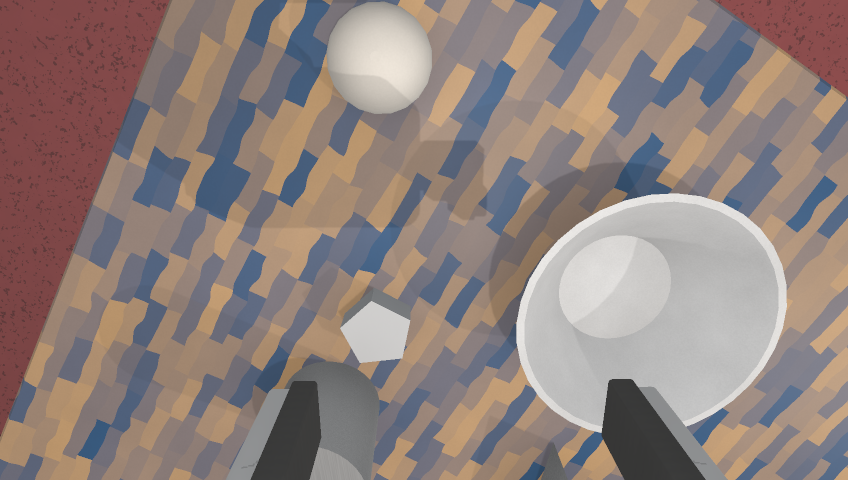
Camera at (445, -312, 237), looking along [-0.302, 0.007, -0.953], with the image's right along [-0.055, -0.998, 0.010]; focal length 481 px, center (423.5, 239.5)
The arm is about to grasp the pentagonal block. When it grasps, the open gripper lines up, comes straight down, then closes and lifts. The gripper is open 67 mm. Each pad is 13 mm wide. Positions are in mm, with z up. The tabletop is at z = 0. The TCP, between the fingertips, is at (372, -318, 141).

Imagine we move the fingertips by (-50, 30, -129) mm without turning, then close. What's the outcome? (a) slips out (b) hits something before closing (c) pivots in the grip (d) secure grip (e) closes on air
d

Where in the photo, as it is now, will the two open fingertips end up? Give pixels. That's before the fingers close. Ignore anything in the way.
(322, 336) and (450, 335)

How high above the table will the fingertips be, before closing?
13 mm
